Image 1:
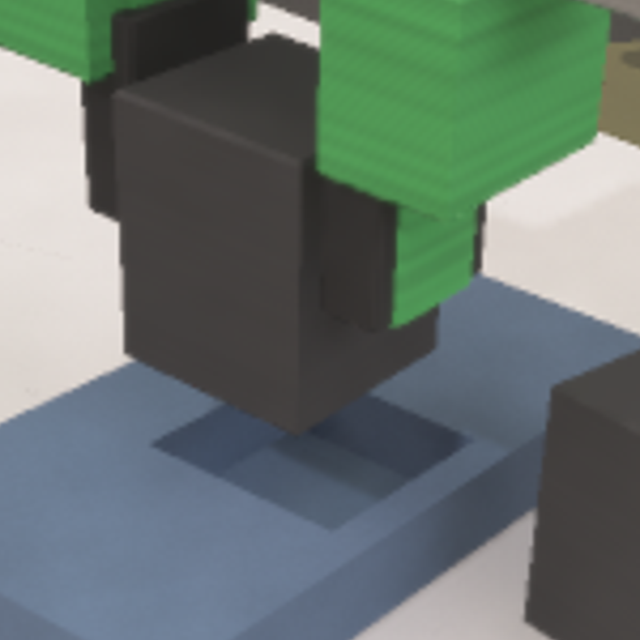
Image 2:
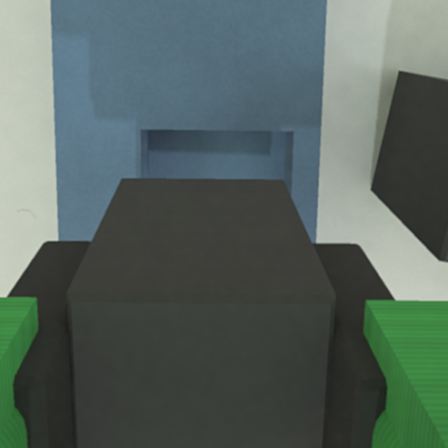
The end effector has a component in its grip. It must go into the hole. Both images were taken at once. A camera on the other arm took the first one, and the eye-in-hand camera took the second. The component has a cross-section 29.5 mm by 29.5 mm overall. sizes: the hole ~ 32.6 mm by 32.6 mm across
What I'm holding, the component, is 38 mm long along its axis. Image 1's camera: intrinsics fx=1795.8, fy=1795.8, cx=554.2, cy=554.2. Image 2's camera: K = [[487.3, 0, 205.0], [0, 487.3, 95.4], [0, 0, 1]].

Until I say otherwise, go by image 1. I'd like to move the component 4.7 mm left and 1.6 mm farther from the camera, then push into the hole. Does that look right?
Not yet. That move goes the wrong way. Swing the component's rear end 3° farther from the camera, pivoting on its leading end. Shift the component 4.7 mm right and 1.6 mm farther from the camera. Then slide it straight in.
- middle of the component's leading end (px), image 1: (283, 356)
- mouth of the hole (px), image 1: (315, 441)
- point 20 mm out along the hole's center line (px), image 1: (320, 314)
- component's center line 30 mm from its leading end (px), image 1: (285, 149)
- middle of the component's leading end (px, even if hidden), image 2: (201, 251)
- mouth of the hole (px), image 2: (215, 203)
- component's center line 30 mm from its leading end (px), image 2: (200, 366)
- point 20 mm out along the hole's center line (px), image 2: (216, 244)
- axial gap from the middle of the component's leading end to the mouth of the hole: 14.2 mm
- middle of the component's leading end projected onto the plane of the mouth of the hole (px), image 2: (203, 222)
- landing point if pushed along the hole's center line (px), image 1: (281, 446)
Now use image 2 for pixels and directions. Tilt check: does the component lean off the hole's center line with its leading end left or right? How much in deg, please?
left, 1°
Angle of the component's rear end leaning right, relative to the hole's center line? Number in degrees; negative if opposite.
1
